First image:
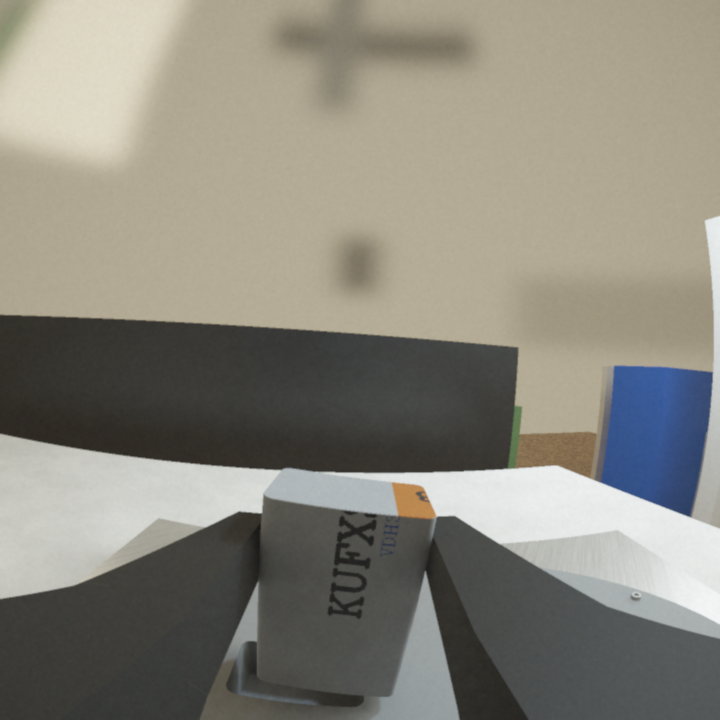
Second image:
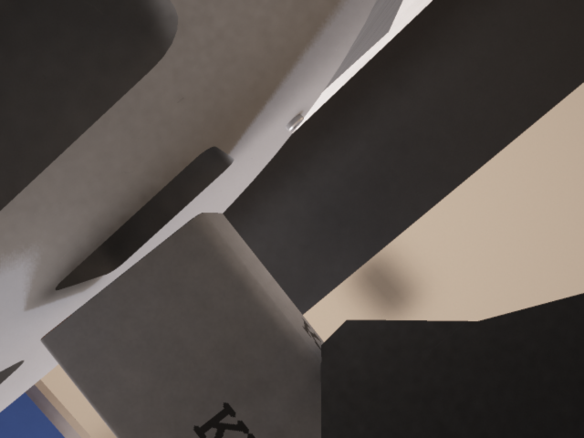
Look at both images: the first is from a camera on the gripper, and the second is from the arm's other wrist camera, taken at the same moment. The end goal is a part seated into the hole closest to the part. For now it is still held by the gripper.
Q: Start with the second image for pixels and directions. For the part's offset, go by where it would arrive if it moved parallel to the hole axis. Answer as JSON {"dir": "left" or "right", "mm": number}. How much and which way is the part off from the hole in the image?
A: {"dir": "left", "mm": 7.8}
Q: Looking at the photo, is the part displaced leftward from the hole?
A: Yes
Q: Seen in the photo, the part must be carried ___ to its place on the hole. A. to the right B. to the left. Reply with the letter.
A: A
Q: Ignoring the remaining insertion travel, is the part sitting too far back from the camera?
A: Yes.
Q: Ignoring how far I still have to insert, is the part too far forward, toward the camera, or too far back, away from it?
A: It's too far back.
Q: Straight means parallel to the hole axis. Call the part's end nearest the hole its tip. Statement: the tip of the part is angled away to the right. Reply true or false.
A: true
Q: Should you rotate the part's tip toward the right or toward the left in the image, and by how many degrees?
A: Toward the left, 3.2°
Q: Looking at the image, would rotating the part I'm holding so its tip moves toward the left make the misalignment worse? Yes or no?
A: No
